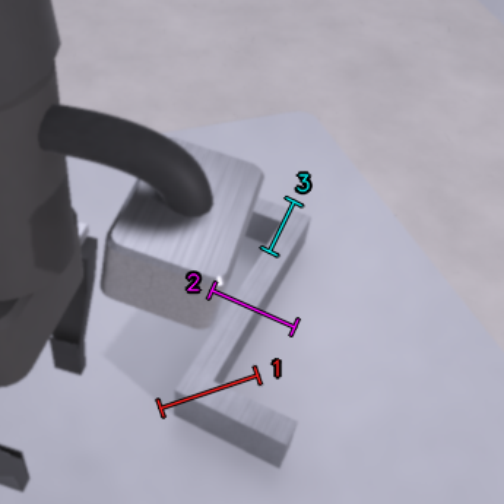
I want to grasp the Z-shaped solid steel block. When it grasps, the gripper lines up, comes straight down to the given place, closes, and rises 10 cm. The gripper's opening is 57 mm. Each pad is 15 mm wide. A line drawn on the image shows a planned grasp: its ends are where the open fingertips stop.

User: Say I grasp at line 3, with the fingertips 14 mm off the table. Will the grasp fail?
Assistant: Yes
